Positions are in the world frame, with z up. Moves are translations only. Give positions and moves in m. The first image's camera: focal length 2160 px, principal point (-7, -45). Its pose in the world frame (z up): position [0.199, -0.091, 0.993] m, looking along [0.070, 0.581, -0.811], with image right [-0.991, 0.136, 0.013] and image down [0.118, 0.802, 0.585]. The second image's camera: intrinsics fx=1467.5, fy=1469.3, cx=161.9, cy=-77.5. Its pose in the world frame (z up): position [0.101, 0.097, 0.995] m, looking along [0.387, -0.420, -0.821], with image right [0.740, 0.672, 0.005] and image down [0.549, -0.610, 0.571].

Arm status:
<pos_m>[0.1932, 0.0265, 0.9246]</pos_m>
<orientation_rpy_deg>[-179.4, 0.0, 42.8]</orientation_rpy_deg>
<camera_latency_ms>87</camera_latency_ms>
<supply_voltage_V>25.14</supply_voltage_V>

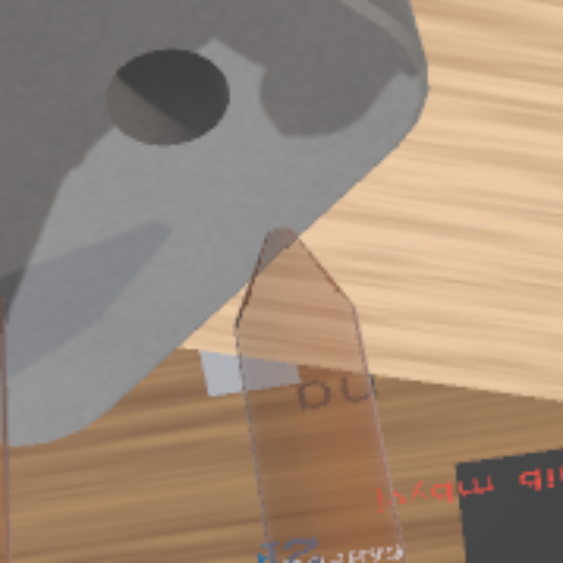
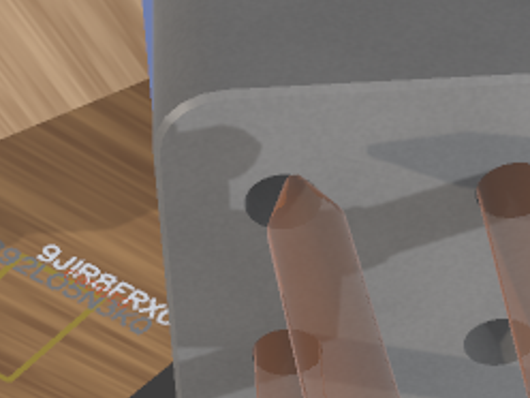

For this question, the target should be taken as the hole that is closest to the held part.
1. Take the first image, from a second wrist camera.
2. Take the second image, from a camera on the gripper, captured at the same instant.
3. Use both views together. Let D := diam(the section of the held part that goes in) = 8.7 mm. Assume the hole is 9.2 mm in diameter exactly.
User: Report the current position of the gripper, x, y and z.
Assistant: [0.1932, 0.0265, 0.9246]
